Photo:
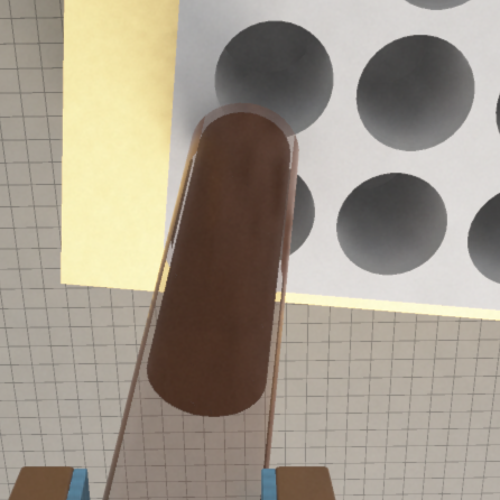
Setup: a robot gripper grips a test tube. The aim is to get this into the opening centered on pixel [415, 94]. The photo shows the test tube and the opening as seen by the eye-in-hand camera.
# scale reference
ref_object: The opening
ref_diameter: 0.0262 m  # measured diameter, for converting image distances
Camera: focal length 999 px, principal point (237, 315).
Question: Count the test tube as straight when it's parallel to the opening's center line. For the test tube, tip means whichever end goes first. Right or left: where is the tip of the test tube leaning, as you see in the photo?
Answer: right
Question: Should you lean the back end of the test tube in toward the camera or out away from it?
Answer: toward
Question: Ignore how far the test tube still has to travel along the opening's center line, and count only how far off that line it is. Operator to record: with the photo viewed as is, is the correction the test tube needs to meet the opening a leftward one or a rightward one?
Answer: Rightward
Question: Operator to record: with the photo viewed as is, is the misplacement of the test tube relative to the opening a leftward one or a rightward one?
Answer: Leftward
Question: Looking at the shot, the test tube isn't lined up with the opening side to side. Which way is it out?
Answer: Left
